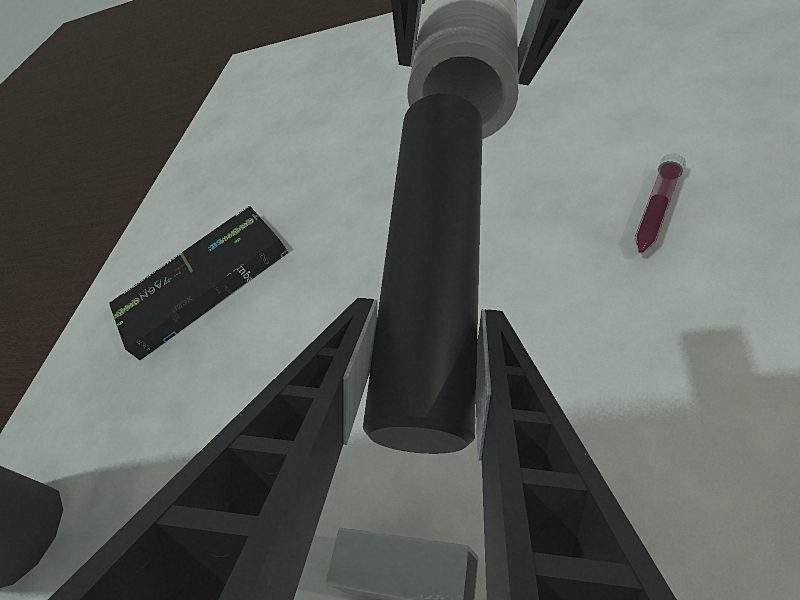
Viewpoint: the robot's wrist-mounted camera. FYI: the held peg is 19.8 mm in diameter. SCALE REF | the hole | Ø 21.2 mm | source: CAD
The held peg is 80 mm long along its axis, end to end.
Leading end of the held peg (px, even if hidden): (442, 123)
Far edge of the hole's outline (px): (457, 131)
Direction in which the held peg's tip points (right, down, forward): [0.10, -0.87, 0.49]
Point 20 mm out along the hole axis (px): (457, 144)
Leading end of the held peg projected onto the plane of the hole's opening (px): (446, 97)
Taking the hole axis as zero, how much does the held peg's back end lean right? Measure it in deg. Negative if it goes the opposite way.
2
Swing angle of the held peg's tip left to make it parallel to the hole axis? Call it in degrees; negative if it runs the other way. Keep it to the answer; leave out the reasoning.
-2
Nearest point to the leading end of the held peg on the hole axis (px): (459, 122)
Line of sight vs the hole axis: 32°
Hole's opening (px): (461, 96)
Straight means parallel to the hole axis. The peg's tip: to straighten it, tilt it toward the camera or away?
Away, by 7°.
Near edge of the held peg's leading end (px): (445, 94)
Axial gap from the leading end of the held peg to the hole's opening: 11.3 mm
